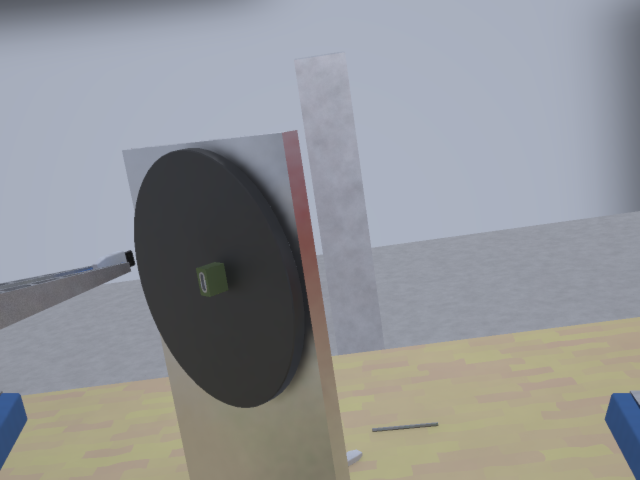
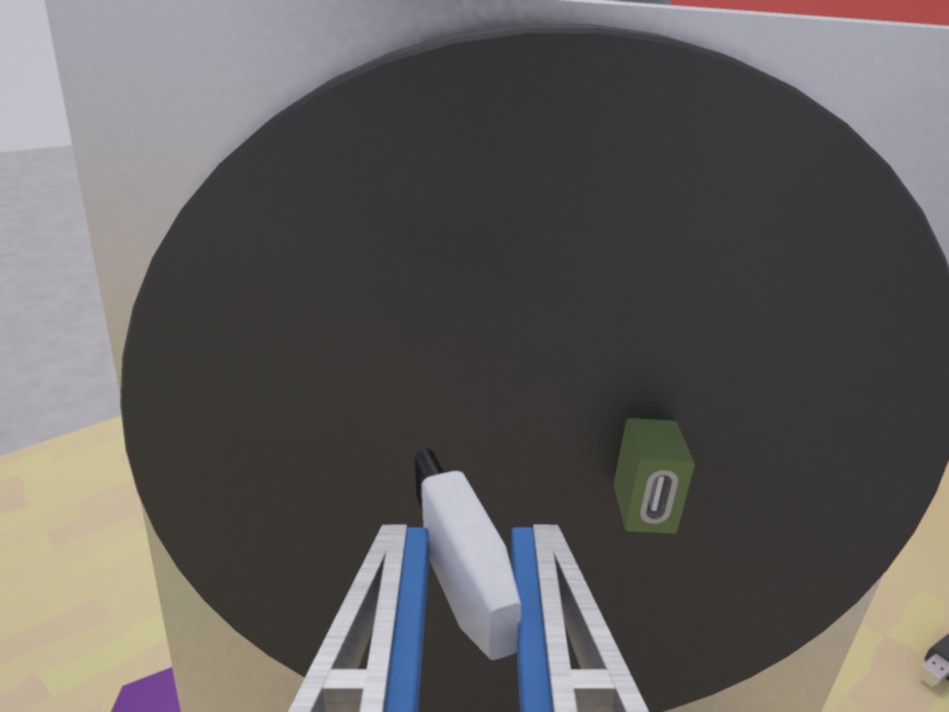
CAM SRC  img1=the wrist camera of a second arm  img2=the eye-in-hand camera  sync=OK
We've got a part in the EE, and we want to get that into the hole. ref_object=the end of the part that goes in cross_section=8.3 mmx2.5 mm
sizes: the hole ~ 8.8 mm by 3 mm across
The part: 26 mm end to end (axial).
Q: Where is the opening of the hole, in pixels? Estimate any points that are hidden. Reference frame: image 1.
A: [203, 282]
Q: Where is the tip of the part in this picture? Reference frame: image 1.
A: [132, 257]
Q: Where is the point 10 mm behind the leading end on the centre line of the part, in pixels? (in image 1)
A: [118, 262]
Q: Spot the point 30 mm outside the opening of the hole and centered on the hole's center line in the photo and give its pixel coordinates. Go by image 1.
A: [149, 301]
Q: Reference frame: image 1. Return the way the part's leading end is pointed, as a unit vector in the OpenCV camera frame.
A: [0.42, -0.23, 0.88]
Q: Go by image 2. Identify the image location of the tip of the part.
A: [424, 474]
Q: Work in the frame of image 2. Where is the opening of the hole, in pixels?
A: [658, 497]
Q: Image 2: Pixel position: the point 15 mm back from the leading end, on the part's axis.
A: [466, 556]
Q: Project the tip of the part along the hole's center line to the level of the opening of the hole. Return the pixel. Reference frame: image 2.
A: [431, 404]
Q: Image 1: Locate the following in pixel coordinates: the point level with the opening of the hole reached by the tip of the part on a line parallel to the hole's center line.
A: [159, 249]
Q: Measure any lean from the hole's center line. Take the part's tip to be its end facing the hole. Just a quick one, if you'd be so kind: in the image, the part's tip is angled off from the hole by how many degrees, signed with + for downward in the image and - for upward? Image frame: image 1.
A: -4°
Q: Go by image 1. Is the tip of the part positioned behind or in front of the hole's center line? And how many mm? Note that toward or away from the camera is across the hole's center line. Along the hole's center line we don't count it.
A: 31.5 mm behind
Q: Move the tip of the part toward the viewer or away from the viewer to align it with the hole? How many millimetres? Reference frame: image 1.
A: 31.5 mm toward
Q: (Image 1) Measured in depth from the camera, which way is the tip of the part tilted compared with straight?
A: Away from the camera
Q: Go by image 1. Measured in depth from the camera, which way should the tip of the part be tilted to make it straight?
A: Toward the camera
